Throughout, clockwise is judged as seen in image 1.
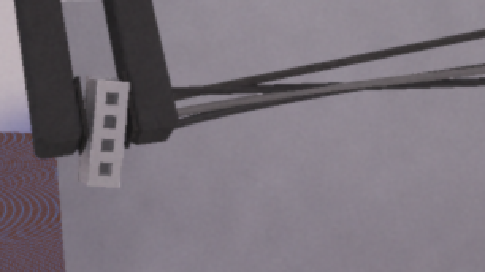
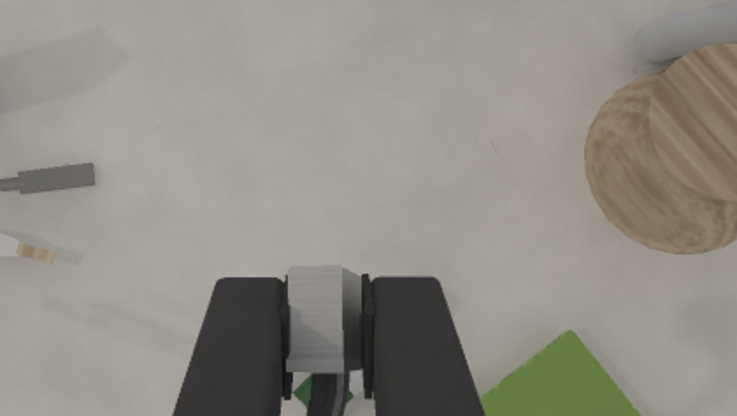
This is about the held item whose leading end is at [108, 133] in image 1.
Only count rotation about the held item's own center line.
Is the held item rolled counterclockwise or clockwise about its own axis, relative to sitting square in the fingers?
clockwise
